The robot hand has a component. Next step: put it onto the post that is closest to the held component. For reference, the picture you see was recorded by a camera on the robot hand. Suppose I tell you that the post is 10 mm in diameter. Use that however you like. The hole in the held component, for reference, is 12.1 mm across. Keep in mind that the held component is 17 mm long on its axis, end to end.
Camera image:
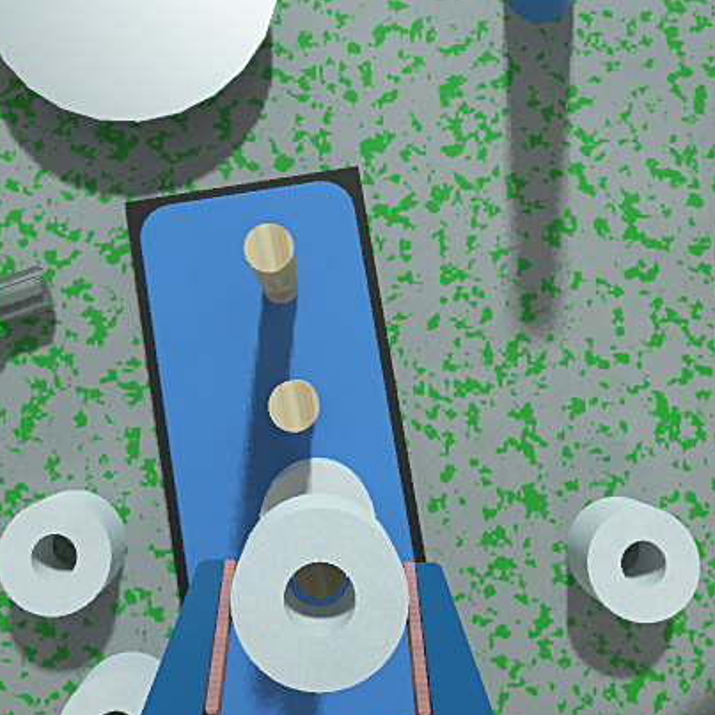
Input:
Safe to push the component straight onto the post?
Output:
Yes. It's lined up and straight, so push it straight on.
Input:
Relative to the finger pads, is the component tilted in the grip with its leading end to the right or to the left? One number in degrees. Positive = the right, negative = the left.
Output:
-1
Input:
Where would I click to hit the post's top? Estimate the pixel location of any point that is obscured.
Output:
(320, 571)
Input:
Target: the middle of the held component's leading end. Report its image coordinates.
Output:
(318, 573)
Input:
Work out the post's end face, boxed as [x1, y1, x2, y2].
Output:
[294, 544, 346, 598]
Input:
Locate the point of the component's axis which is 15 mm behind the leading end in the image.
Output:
(319, 595)
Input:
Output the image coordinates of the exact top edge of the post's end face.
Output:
(320, 544)
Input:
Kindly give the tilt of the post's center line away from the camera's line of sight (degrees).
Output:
13 deg
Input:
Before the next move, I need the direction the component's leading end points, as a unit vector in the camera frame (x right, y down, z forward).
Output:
[-0.01, 0.11, 0.99]
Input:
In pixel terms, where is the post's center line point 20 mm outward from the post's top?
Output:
(321, 600)
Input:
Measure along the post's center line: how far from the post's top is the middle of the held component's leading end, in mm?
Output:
Unclear when looking along the axis: roughly 0 to 9 mm. A side view would help.
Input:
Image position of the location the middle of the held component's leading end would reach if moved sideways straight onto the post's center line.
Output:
(320, 575)
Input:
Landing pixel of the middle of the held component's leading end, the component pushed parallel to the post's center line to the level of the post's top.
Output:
(318, 569)
